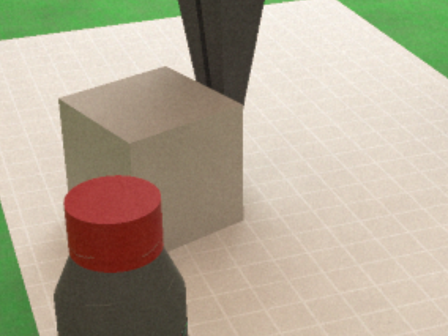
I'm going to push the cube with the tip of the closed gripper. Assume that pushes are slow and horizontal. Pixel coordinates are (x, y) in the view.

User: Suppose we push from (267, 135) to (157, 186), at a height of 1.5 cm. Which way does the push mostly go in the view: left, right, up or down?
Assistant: left

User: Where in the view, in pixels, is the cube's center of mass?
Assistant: (152, 160)

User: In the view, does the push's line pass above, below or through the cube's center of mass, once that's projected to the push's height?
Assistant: Through it

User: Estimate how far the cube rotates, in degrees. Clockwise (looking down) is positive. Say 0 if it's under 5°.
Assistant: 0
